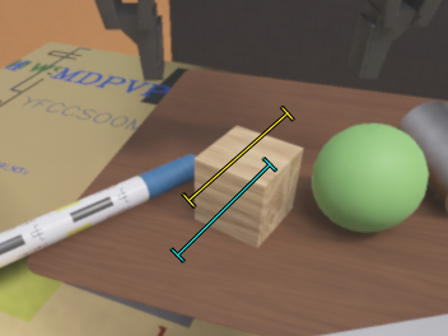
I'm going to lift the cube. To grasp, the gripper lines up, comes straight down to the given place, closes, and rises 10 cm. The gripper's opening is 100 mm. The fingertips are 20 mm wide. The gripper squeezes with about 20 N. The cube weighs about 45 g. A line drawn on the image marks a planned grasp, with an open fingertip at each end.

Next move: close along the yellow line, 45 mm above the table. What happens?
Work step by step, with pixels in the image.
Open fingertips: (188, 200) and (287, 113)
Way in: clear.
Between the pads: nothing. They close 3 mm short of it.
Answer: The fingers miss it, and close on air.
